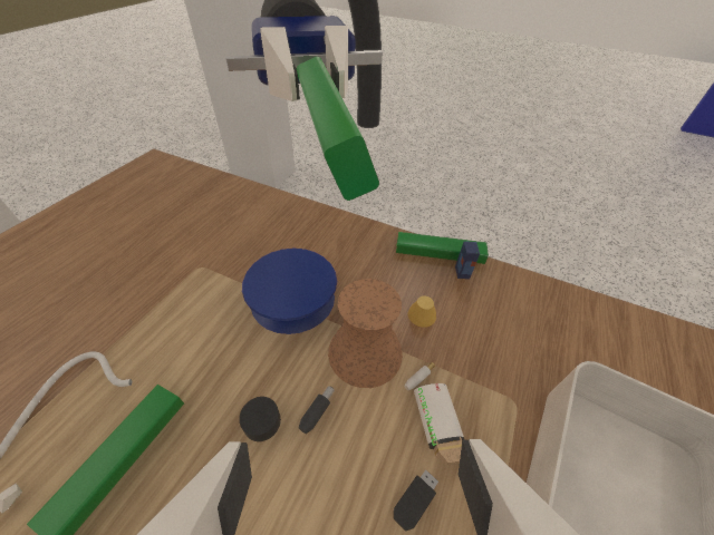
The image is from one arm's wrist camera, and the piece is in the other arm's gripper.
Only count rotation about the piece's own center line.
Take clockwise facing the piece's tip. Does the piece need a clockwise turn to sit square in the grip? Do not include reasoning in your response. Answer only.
Yes
